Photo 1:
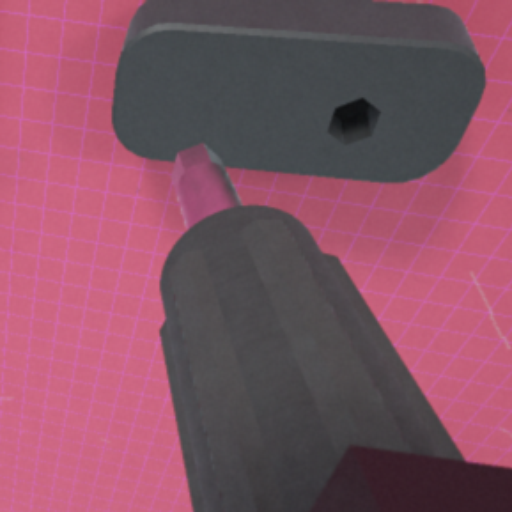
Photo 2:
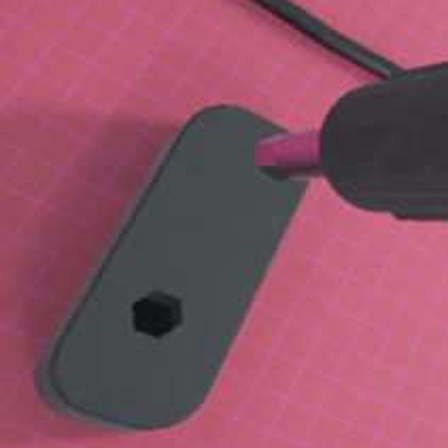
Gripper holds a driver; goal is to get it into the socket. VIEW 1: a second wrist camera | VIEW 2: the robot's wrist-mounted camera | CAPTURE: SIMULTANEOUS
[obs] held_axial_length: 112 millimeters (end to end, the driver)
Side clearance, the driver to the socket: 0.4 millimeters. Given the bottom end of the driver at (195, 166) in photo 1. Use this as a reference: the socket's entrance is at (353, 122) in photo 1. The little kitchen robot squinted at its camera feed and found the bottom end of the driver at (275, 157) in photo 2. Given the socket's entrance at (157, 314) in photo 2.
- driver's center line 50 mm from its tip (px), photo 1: (249, 309)
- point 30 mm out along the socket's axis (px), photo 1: (367, 203)
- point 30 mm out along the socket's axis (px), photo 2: (200, 292)
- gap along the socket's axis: 26.6 mm
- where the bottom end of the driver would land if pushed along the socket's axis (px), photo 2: (233, 188)
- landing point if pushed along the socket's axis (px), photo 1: (202, 101)

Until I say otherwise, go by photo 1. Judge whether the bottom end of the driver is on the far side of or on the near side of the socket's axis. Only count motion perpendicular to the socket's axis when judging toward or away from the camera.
near side

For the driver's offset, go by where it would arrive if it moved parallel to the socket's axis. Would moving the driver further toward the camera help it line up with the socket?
No

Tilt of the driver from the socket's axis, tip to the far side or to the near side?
far side

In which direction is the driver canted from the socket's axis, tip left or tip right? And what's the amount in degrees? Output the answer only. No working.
left, 12°

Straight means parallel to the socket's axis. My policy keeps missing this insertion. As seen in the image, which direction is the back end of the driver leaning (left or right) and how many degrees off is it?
Right, 12 degrees

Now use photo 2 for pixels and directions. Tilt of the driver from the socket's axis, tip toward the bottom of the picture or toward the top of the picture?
up

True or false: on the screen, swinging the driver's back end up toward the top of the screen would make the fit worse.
False

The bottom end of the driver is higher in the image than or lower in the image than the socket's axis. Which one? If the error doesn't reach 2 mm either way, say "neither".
higher

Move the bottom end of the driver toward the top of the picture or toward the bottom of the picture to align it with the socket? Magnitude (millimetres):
down, 28.6 mm
